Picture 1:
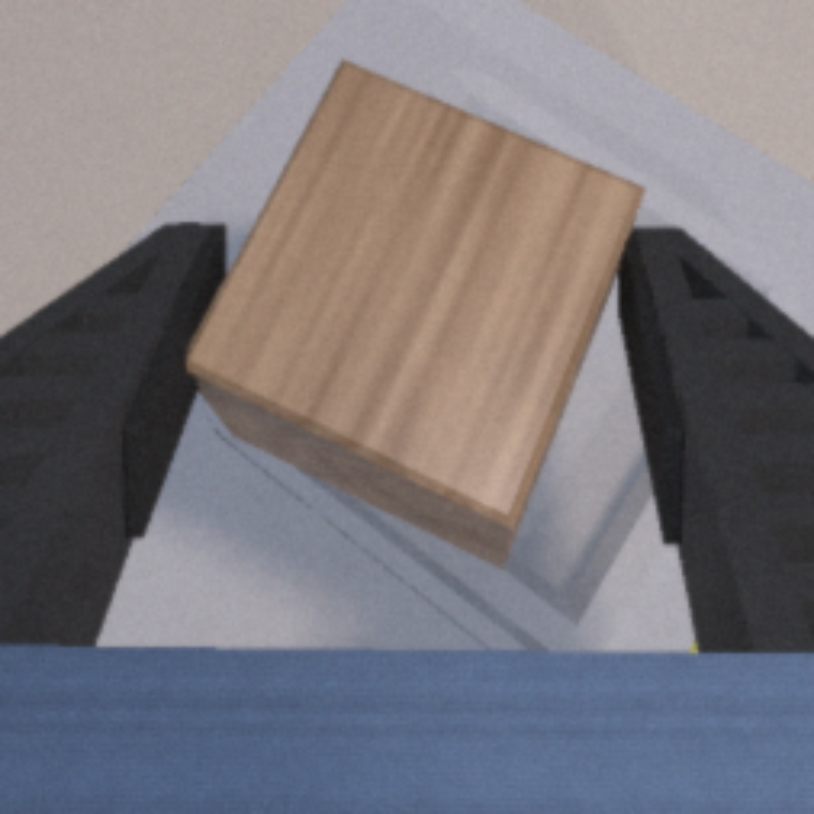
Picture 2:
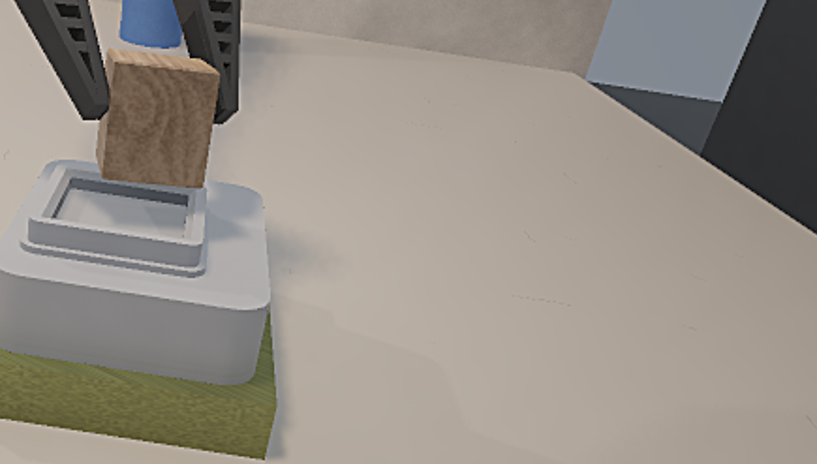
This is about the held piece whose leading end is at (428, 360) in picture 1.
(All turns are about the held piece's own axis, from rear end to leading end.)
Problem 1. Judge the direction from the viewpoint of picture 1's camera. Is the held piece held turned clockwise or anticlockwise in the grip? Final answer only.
clockwise
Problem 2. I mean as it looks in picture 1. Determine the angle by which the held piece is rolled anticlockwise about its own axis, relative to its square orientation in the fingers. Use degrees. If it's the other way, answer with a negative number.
-23.6
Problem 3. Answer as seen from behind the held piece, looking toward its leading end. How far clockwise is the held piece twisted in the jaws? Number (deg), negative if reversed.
+23.6
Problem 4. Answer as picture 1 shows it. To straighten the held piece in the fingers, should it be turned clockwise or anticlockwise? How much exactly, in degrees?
23.6° anticlockwise
